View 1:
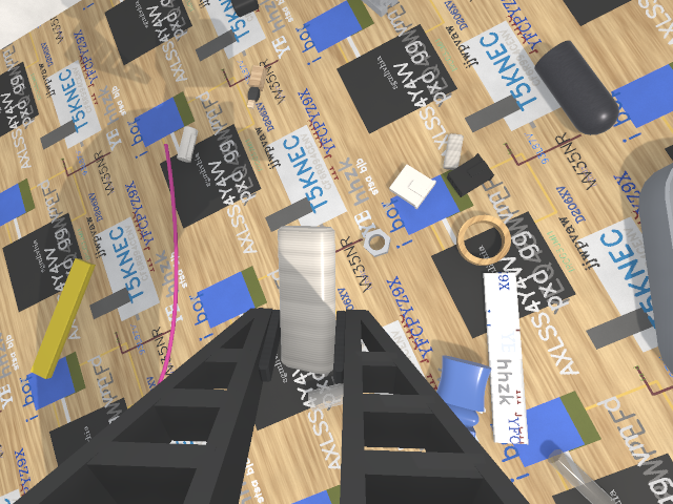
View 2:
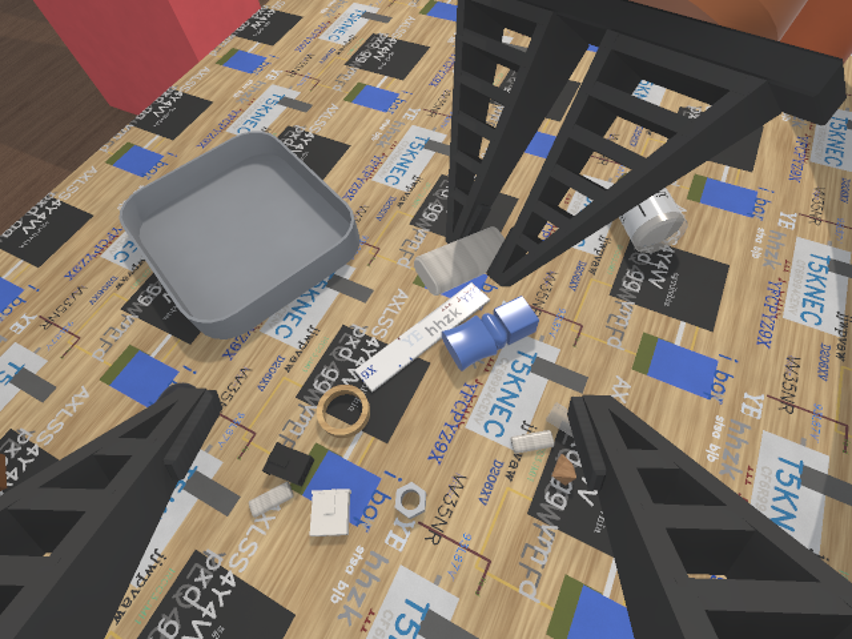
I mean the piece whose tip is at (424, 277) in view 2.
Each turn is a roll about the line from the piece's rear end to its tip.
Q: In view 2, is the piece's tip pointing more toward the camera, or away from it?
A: Toward
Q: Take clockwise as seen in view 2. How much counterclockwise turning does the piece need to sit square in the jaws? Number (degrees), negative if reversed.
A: 23
